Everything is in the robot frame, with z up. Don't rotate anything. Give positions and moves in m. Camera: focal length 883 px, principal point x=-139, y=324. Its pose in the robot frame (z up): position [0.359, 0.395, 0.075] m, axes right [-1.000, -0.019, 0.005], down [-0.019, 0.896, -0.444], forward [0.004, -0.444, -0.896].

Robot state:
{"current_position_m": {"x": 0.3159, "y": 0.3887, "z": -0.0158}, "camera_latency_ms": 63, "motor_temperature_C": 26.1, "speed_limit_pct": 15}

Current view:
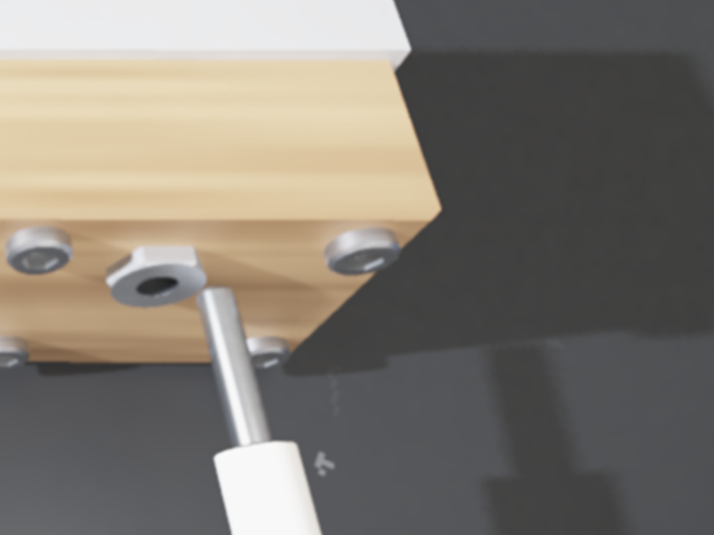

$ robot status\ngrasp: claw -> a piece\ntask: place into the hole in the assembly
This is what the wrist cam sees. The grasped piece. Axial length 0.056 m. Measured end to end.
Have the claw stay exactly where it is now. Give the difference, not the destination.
{"x": 0.0000, "y": 0.0000, "z": 0.0000}

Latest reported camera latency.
63 ms

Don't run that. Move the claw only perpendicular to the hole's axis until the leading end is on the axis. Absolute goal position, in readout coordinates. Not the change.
{"x": 0.3221, "y": 0.3888, "z": -0.0156}
